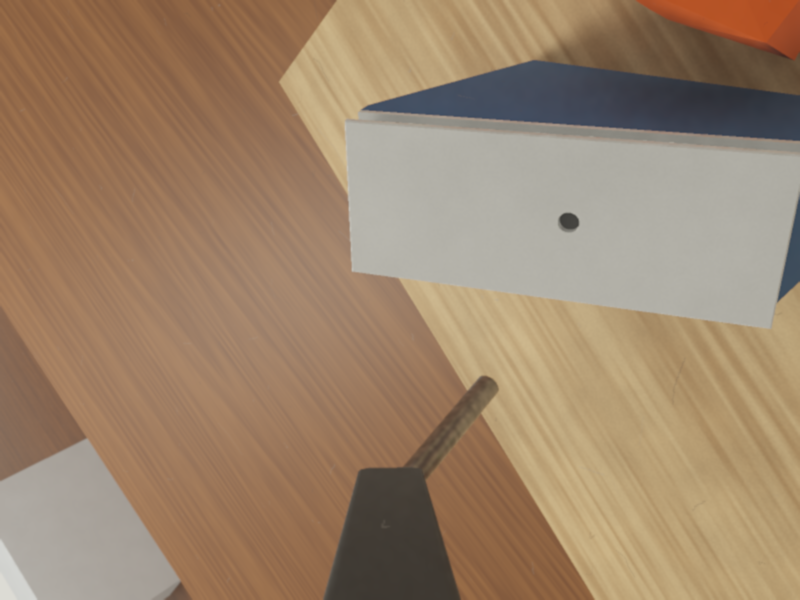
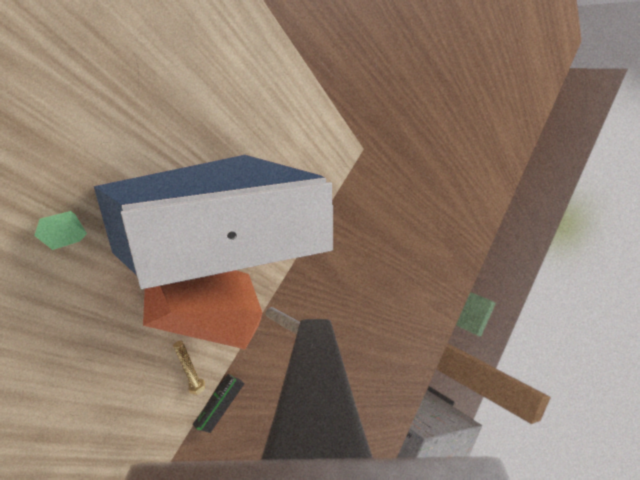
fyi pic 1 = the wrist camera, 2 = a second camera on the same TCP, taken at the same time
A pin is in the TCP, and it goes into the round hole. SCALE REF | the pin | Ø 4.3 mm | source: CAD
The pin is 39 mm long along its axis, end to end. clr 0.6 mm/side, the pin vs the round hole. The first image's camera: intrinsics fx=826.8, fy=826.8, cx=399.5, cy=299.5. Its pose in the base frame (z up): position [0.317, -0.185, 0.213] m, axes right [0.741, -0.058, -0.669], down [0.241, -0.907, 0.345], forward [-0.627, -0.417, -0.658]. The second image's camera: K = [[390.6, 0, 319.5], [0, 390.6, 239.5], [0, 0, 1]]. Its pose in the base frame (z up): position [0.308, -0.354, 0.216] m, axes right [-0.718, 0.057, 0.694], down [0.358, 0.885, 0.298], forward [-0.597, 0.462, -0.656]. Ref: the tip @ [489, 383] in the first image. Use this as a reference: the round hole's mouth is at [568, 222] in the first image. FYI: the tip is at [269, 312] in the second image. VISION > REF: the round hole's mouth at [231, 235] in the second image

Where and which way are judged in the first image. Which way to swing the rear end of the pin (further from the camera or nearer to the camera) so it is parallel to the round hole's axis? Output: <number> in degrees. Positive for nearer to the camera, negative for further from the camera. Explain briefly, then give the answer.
Tip at [489, 383]
20 mm back along its center line: [427, 458]
If it were straight, that would be at [457, 448]
The difference has a component of 27.7 px further from the camera
At about 4.84 px/mm, that's 27.7 / 4.84 = 5.7 mm
Its rear end leans asin(5.7 / 20) = 17° that way, so its tip points nearer to the camera
Answer: 17
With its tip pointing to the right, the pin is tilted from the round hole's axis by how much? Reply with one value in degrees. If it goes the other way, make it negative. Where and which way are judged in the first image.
11
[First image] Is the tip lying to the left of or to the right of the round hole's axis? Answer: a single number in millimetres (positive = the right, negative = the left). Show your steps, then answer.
Tip at [489, 383], round hole at [568, 222]
Gap along the axis ≈ 79.0 mm
Pushed straight in, it lands at [567, 225]
Its miss has a component of 0.1 px to the left
Scale that way ≈ 3.95 px/mm
Offset = 0.1 / 3.95 = 0.0 mm
Answer: 0.0
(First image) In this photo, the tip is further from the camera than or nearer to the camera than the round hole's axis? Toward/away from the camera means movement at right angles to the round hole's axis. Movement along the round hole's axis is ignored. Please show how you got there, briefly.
The first image: tip at [489, 383], round hole at [568, 222]
The second image: tip at [269, 312], round hole at [231, 235]
Let g be the gap along the axis, d the offset away from the first image's camera, and s the offset to the right in the first image
s ≈ 0.0 mm
In the first image it looks 31.0 mm out along the axis: 0.38 g + 0.92 d = 31.0
In the second image it looks 32.9 mm out along the axis: 0.42 g - 0.73 d - 0.54 s = 32.9
Solving: g = 79.7 mm, d = 0.8 mm
Answer: Further
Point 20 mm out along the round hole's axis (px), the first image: [554, 252]
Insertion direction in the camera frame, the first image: [0.34, -0.43, 0.84]
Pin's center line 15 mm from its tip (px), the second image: [290, 324]
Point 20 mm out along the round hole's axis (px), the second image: [239, 250]
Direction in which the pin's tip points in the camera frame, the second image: [-0.60, -0.14, 0.79]
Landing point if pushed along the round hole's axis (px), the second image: [232, 234]
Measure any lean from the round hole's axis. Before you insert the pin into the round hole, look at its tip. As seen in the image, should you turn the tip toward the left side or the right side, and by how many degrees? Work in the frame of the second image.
The right side, 19 degrees
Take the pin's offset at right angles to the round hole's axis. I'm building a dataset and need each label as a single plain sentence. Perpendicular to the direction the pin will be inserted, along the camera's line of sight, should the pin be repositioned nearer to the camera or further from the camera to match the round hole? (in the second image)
It should be repositioned further from the camera.
